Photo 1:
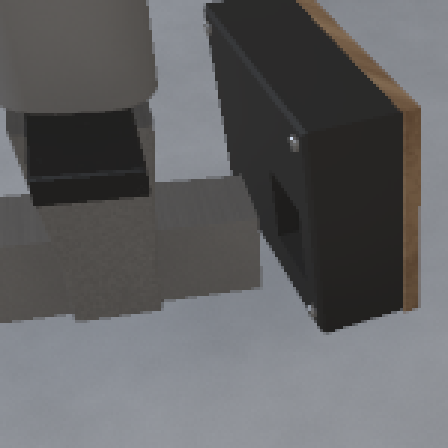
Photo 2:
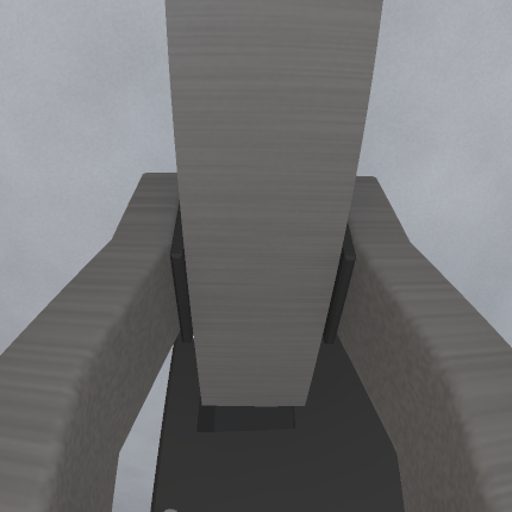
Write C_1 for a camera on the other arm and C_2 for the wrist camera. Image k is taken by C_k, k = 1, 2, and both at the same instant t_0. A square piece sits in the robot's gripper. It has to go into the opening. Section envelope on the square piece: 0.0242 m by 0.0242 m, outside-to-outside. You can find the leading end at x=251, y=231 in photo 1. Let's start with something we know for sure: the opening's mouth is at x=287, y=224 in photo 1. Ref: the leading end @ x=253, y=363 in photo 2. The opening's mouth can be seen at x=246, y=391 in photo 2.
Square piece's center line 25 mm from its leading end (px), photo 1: x=164, y=241
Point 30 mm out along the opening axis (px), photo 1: x=188, y=250
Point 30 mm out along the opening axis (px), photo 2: x=233, y=314
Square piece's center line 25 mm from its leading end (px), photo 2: x=256, y=299
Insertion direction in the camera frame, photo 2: [0.10, 0.81, 0.58]
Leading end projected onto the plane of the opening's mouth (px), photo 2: x=256, y=387
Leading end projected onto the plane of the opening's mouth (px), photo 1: x=285, y=222
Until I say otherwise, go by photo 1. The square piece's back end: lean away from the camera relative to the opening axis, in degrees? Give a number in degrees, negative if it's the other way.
2
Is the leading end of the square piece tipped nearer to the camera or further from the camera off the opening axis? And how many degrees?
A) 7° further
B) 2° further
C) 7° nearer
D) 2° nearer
D
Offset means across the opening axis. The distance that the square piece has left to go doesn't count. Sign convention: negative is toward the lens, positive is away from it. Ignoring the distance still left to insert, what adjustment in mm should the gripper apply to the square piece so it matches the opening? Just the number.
-2.9
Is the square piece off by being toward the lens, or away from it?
Away from the lens, 2.9 mm.
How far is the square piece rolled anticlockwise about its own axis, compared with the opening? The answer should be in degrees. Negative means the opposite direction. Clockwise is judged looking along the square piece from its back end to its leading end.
0
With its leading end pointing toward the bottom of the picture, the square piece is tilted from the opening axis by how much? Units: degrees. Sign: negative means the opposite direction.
8
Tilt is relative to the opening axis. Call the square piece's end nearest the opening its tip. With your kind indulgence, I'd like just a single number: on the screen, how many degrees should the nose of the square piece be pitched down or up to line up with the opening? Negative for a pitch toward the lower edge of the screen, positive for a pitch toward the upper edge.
+8°
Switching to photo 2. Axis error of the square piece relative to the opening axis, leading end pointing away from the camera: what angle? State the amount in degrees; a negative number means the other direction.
6
